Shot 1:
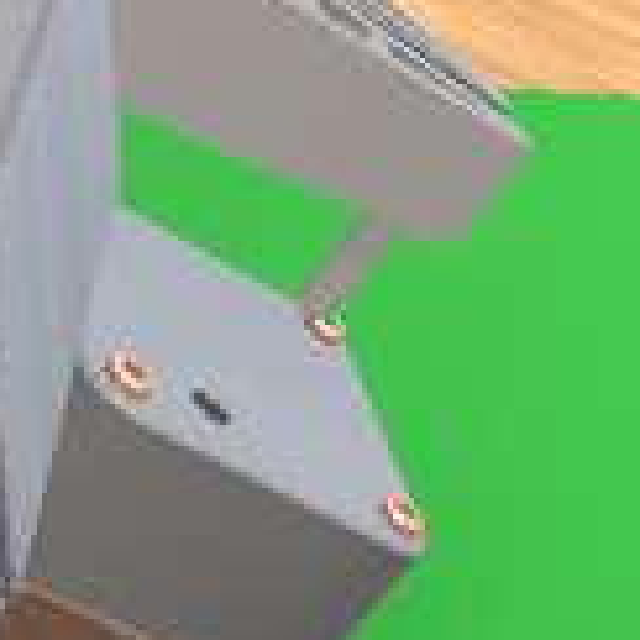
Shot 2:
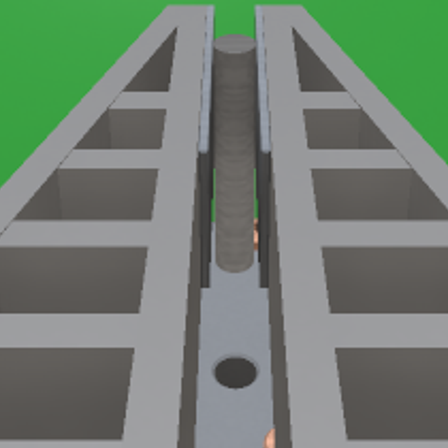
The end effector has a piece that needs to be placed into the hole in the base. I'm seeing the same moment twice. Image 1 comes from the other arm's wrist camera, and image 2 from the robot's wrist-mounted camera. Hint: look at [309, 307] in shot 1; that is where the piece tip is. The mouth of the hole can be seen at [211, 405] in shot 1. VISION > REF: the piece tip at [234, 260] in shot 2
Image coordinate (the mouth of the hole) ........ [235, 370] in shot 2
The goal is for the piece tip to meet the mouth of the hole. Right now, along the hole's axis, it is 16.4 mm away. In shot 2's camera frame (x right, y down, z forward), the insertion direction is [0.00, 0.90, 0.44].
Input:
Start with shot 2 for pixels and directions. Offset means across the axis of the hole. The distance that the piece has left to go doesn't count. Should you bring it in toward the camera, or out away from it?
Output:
In toward the camera

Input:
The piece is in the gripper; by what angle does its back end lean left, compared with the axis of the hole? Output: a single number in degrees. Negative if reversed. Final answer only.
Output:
0

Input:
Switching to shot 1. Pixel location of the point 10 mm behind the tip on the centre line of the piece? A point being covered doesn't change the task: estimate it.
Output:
[363, 243]

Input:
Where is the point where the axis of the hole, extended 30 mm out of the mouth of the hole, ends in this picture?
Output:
[371, 213]

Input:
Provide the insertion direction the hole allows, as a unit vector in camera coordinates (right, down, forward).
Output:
[-0.63, 0.76, 0.18]

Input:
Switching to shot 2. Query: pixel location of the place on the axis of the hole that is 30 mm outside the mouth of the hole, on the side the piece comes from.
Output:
[235, 175]

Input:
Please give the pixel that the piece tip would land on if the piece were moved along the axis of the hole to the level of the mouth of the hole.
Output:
[234, 361]

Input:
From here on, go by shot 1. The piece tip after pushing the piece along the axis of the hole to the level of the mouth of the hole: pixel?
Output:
[222, 411]
